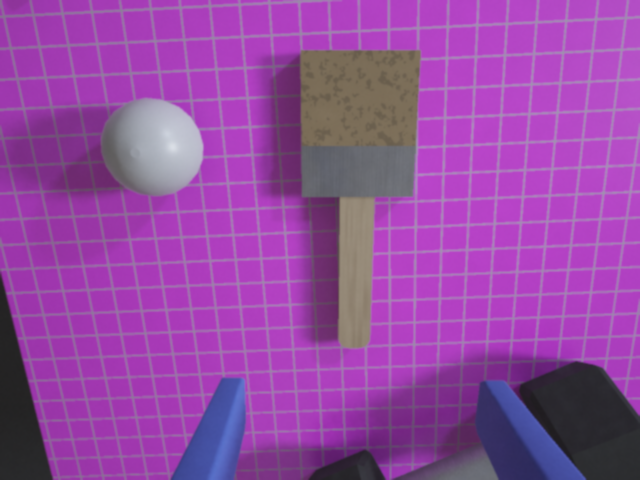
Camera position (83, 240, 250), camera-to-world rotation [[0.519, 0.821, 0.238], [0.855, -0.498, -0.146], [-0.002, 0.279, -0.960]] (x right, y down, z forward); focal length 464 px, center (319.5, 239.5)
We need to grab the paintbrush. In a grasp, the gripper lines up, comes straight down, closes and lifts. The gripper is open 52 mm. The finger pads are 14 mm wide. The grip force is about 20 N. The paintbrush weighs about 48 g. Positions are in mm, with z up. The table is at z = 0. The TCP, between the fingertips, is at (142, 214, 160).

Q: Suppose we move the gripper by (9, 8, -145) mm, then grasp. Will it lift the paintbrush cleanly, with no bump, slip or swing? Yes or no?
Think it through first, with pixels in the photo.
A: Open fingertips: (310, 238) and (408, 239)
Their height above the table: 15 mm
Way in: clear.
Between the pads: nothing. They close 3 mm short of it.
Answer: No

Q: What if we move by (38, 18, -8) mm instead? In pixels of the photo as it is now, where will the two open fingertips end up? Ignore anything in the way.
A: (392, 458) and (596, 461)

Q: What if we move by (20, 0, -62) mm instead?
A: (302, 336) and (445, 338)

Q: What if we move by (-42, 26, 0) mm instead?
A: (237, 182) and (504, 185)

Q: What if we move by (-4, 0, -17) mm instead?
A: (247, 347) and (448, 350)
